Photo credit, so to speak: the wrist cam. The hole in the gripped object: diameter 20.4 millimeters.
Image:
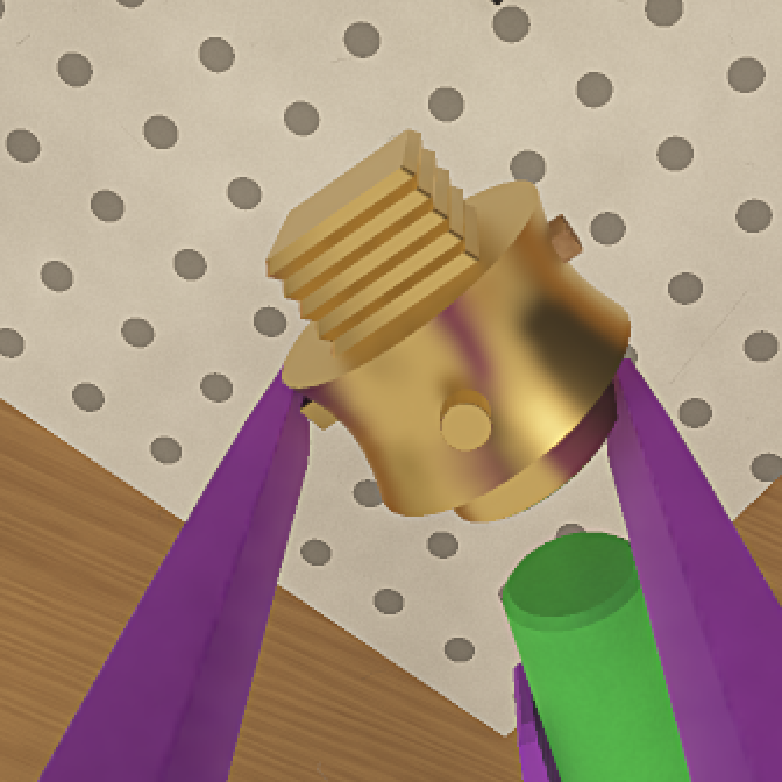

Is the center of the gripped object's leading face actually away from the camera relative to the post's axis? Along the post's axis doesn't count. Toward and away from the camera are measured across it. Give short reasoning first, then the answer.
Leading end at [537, 444], post at [570, 572]
Gap along the axis ≈ 15.4 mm
Pushed straight on, it lands at [567, 539]
Its miss has a component of 32.5 px away from the camera
Scale that way ≈ 4.27 px/mm
Offset = 32.5 / 4.27 = 7.6 mm
Final answer: Yes
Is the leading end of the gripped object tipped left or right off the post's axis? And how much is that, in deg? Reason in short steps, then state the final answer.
Leading end at [537, 444]
30 mm back along its center line: [408, 277]
If it were straight, that would be at [474, 245]
The difference has a component of 73.3 px left
At about 7.62 px/mm, that's 73.3 / 7.62 = 9.6 mm
Its back end leans asin(9.6 / 30) = 19° that way, so its leading end points right
Final answer: 19 degrees right
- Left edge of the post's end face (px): [508, 593]
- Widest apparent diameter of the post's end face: 130 px
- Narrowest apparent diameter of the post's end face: 78 px
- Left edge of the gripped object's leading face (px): [453, 504]
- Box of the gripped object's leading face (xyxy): [453, 372, 624, 523]
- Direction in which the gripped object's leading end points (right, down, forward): [0.57, 0.79, 0.22]
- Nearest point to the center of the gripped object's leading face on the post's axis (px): [539, 473]
